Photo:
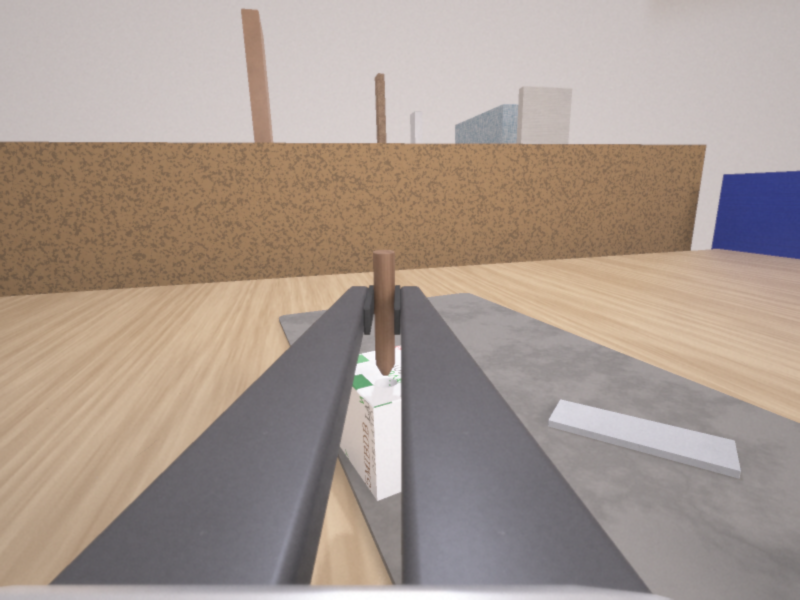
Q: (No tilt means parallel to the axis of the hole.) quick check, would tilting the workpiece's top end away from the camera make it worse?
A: no
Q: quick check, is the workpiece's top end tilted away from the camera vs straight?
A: no
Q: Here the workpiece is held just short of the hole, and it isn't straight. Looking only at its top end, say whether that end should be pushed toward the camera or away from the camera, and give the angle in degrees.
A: Away from the camera, 4°
